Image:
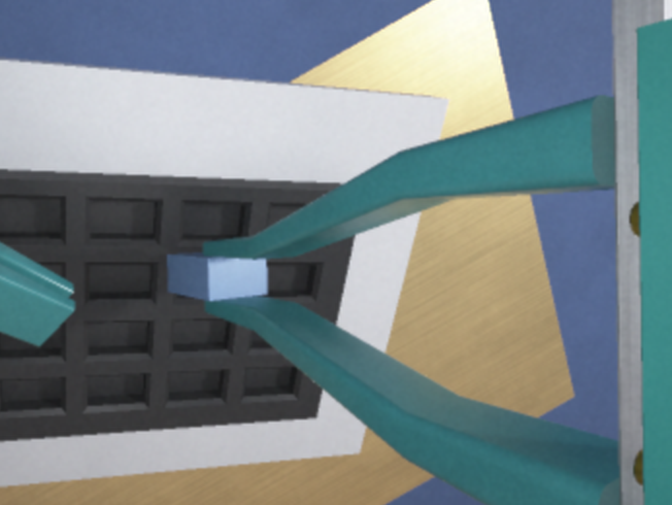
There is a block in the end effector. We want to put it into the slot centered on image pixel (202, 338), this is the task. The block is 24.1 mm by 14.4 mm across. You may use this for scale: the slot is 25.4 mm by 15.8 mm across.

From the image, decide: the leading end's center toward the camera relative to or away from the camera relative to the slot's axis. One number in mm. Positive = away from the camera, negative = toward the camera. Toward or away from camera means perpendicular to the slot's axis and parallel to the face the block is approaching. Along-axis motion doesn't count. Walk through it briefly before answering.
Leading end at (194, 271), slot at (202, 338)
Gap along the axis ≈ 9.1 mm
Pushed straight in, it lands at (190, 261)
Its miss has a component of 75.4 px toward the camera
Scale that way ≈ 2.02 px/mm
Offset = 75.4 / 2.02 = 37.3 mm
Answer: -37.3

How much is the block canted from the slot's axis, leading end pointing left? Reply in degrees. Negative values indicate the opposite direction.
24

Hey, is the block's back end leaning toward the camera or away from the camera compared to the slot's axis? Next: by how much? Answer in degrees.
Toward, 12°

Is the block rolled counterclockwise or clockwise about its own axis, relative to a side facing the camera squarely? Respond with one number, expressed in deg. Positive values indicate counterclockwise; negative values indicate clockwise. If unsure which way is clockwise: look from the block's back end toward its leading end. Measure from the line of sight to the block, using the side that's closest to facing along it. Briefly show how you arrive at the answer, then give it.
Across its leading end, its midline runs from (194, 252) to (195, 289)
Square to the camera, that would run from (197, 253) to (192, 289)
So it's rolled about 10° counterclockwise
Answer: 10

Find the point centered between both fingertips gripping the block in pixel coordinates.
(226, 275)

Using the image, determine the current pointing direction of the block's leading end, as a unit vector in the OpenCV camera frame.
[-0.51, 0.00, 0.86]

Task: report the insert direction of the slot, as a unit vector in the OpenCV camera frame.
[-0.21, -0.36, 0.91]

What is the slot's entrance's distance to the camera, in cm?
22.9 cm

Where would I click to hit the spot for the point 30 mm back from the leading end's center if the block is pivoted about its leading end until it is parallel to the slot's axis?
(211, 308)
